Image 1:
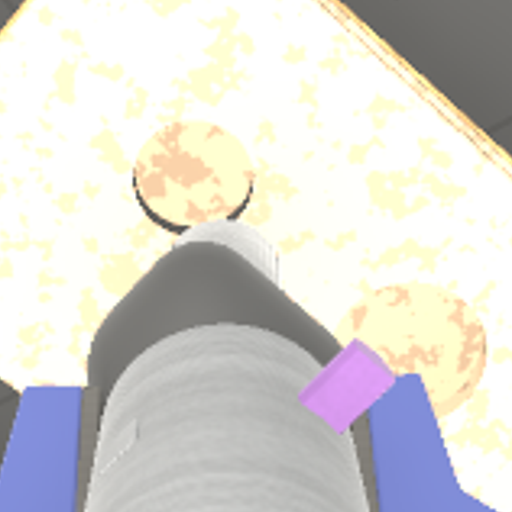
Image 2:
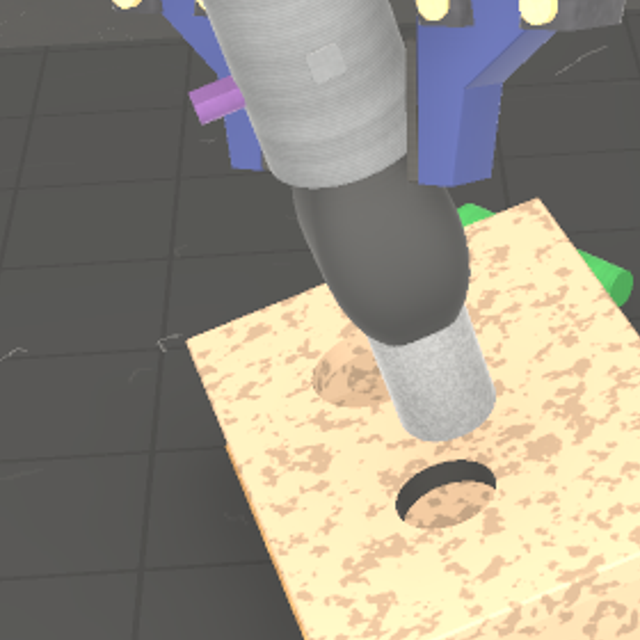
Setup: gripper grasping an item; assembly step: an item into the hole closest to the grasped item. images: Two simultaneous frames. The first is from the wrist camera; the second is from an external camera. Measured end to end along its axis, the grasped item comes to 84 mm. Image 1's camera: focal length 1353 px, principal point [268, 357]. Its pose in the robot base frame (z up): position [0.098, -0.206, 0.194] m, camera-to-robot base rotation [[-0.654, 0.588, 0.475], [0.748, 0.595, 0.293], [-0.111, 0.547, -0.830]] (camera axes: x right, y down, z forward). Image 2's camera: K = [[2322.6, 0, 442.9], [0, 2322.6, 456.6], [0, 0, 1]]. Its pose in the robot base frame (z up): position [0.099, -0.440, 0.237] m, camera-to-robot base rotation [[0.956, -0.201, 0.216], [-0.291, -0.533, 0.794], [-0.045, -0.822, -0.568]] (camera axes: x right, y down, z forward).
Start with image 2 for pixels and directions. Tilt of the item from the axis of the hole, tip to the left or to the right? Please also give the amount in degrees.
2° right

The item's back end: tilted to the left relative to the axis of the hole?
Yes

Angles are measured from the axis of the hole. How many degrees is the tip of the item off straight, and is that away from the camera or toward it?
2°, away from the camera

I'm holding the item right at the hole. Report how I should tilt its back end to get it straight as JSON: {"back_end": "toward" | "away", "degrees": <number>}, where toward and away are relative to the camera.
{"back_end": "away", "degrees": 2}

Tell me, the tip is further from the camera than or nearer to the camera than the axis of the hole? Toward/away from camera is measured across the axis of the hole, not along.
Further

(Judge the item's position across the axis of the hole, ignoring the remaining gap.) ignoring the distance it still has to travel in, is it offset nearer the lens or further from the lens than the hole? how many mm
further from the lens, 10 mm
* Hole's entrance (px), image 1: [193, 179]
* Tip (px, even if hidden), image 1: [221, 275]
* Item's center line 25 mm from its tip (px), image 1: [223, 346]
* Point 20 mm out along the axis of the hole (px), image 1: [191, 229]
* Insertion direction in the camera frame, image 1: [-0.04, -0.40, 0.92]
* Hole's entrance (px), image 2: [445, 494]
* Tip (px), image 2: [449, 409]
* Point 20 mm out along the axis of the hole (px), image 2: [408, 386]
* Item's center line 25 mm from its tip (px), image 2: [399, 276]
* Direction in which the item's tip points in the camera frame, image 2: [0.28, 0.73, 0.63]
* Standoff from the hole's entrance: 7 mm
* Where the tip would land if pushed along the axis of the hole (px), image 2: [461, 445]
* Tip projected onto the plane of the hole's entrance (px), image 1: [221, 256]
